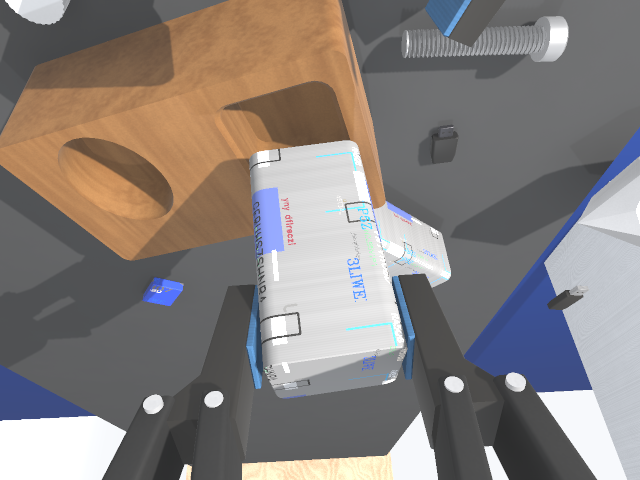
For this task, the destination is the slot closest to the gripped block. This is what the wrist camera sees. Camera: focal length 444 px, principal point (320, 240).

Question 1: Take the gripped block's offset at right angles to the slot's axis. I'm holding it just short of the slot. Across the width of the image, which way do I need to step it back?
To the left.
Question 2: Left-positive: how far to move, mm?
7.0 mm
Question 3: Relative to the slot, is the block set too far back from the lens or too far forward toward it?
Too far back from the lens, 12.9 mm.
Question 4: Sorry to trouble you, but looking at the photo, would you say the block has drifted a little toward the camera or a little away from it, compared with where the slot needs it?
away
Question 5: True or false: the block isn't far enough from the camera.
False
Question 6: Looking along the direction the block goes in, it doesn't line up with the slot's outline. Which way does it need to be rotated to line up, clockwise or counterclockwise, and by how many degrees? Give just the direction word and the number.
counterclockwise 14
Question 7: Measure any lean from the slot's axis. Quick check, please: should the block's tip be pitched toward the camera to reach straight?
No
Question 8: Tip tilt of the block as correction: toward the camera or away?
As correction, the tip should be tilted 2° away from the camera.
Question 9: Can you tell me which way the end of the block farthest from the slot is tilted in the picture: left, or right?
Right
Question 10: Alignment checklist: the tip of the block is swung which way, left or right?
left
